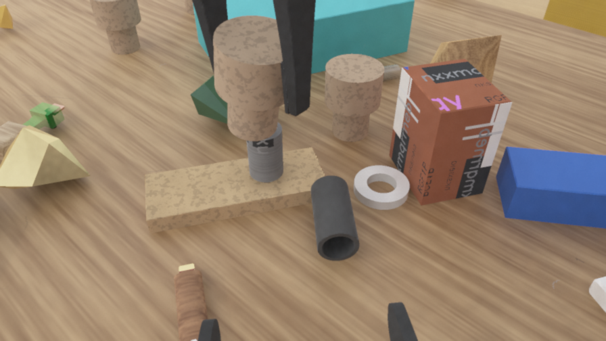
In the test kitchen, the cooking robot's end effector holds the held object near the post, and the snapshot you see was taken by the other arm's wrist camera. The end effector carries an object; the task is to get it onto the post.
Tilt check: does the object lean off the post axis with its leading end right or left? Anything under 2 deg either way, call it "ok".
left
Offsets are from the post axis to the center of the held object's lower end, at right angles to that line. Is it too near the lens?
Yes
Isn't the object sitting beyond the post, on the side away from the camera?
No
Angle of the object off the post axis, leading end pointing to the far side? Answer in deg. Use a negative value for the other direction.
8.1
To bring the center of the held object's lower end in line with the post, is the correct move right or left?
right
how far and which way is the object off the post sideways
5.1 mm left
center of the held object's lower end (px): (252, 124)
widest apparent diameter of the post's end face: 29 px
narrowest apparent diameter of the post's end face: 17 px
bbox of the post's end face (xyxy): [249, 117, 277, 134]
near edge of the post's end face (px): (264, 134)
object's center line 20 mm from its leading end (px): (254, 89)
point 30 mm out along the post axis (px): (260, 72)
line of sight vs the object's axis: 47.2 deg
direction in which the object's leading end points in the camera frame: [-0.12, 0.66, 0.74]
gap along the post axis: 12.2 mm
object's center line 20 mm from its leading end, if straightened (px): (249, 85)
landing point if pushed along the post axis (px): (254, 145)
